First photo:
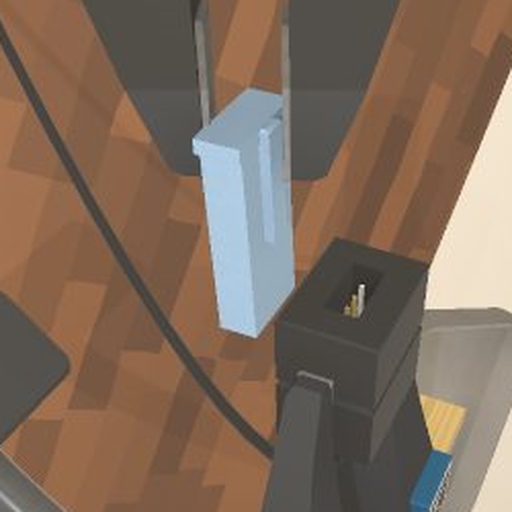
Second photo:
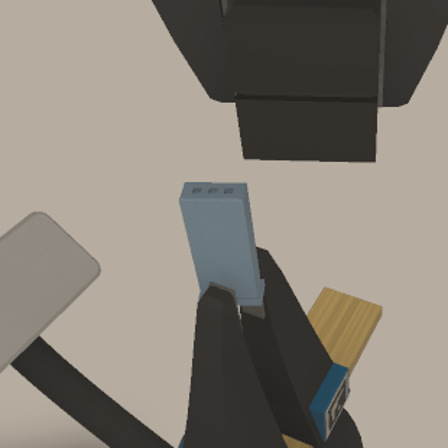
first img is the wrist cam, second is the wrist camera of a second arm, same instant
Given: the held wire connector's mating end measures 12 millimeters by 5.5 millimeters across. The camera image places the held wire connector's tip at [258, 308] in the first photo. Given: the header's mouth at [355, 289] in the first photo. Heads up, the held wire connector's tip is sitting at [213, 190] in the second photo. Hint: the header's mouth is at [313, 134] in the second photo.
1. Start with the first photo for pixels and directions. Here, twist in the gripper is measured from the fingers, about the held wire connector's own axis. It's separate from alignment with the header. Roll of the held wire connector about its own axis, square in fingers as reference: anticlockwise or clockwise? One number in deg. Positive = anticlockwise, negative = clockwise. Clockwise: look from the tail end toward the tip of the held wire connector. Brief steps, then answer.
Across its tip, its midline runs from [241, 303] to [276, 313]
Square in the fingers, that would run from [239, 308] to [278, 308]
So it's rolled about 23° clockwise
Answer: -23
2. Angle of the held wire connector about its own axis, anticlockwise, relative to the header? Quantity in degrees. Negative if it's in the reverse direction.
-1
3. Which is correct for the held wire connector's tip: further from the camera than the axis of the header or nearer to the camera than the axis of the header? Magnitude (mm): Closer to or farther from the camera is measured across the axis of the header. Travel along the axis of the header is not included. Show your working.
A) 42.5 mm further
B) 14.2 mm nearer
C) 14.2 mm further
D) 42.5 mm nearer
The first photo: tip at [258, 308], header at [355, 289]
The second photo: tip at [213, 190], header at [313, 134]
Let g be the gap along the axis, d the offset away from the first photo's camera, and s the offset to the right in the first photo
s ≈ -14.3 mm
In the first photo it looks -3.4 mm out along the axis: 0.77 g + 0.64 d + 0.04 s = -3.4
In the second photo it looks -19.4 mm across the axis (right is positive): 0.87 d + 0.49 s = -19.4
Solving: g = 8.2 mm, d = -14.2 mm
Answer: B
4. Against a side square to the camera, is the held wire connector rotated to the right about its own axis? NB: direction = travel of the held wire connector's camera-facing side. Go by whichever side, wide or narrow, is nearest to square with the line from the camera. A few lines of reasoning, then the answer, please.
Across its tip, its midline runs from [241, 303] to [276, 313]
Square to the camera, that would run from [239, 309] to [278, 306]
So it's rolled about 30° to the left
Answer: no
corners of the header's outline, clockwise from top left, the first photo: [353, 262], [386, 272], [357, 318], [322, 307]
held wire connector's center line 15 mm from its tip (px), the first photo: [251, 219]
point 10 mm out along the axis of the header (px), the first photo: [358, 238]
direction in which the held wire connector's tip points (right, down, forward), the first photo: [-0.03, 0.71, 0.70]
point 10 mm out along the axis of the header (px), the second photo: [315, 175]
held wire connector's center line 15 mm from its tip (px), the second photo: [223, 247]
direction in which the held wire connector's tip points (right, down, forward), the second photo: [0.02, -0.72, -0.70]
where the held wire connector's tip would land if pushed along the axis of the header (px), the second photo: [206, 155]
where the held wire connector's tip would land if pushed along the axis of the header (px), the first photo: [260, 350]
